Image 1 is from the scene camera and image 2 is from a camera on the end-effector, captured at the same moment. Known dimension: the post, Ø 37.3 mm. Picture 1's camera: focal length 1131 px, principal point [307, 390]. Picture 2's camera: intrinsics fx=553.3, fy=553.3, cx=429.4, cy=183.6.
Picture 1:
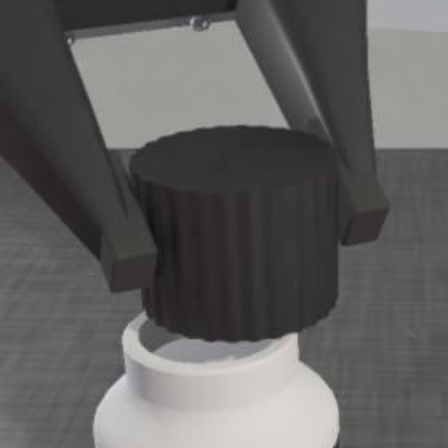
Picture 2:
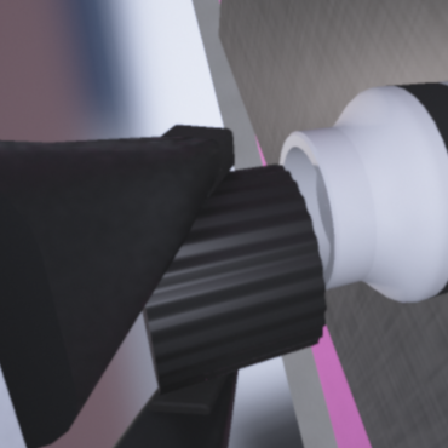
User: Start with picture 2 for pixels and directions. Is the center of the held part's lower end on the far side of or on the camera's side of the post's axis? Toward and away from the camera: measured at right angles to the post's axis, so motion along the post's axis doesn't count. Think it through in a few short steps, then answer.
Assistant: Picture 2: leading end at [292, 254], post at [304, 211]
Picture 1: leading end at [240, 297], post at [209, 329]
Let g be the gap along the axis, d the offset away from picture 2's camera, and s the offset downward in picture 2
s ≈ 9.0 mm
In picture 2 it looks 4.5 mm out along the axis: 0.95 g + 0.3 d - 0.01 s = 4.5
In picture 1 it looks 7.1 mm across the axis (right is positive): 0.77 d + 0.64 s = 7.1
Solving: g = 4.3 mm, d = 1.7 mm
Answer: far side
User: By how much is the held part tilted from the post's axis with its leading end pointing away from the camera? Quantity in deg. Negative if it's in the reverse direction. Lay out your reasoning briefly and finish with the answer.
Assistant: If it were straight, the held part would be seen about 75° from end-on
It's seen about 75° from end-on
Its tail end leans 75 - 75 = 0°
Answer: 0
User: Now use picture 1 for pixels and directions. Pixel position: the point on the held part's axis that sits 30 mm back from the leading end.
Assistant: [233, 163]
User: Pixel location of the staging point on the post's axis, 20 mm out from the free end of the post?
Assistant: [203, 242]
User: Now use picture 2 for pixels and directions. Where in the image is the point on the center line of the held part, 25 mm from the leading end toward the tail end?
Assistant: [174, 281]
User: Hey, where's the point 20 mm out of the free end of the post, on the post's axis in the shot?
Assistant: [214, 229]
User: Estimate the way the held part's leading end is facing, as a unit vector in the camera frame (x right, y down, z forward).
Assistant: [0.85, -0.16, 0.50]
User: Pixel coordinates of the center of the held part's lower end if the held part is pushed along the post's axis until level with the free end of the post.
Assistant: [309, 250]
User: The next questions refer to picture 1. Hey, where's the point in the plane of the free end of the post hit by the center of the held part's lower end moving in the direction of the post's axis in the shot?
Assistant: [241, 315]
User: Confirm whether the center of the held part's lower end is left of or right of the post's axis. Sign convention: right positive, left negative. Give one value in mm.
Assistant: 7.0
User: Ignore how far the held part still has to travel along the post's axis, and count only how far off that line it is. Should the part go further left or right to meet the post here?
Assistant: left
